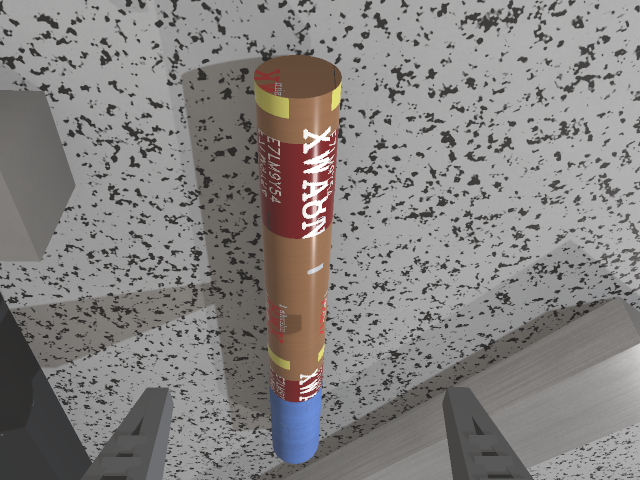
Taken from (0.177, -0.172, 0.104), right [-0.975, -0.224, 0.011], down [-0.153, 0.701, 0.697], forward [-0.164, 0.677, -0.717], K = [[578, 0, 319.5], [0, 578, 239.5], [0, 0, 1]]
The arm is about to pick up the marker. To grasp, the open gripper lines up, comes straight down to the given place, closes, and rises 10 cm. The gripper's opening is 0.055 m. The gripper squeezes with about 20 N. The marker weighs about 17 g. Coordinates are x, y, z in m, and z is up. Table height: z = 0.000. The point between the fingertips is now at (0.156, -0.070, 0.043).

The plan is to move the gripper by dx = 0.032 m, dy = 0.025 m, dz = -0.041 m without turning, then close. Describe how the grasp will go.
A finger hits the marker on the way in.

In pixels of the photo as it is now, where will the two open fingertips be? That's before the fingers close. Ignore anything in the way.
(74, 298) and (277, 298)

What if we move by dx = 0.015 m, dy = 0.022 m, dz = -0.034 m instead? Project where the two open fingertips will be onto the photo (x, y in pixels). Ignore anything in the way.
(133, 318) and (341, 319)

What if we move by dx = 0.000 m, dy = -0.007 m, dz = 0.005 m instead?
(168, 400) and (461, 399)
